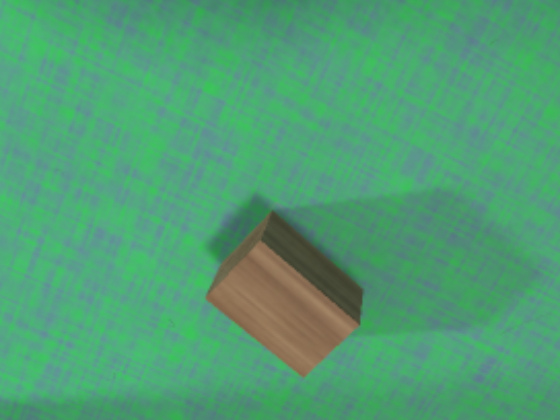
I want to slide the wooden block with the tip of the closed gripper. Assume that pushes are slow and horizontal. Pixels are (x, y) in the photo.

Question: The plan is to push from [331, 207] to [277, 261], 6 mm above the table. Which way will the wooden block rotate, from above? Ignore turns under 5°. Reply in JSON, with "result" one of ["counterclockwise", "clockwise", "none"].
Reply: {"result": "counterclockwise"}
